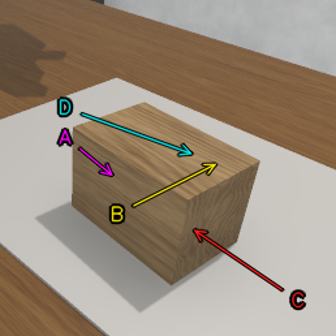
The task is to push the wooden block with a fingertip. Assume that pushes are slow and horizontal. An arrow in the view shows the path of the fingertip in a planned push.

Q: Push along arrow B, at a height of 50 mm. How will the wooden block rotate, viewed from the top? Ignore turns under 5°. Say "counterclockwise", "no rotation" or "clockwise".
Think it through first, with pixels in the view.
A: The push goes from (133, 205) to (215, 164).
In the view, it goes mostly right.
The center of mass is at (156, 185). Projected to the push's height, it's at (161, 150).
The push's line passes below the center of mass.
Pushing right, below the center of mass, turns it counterclockwise.
Answer: counterclockwise
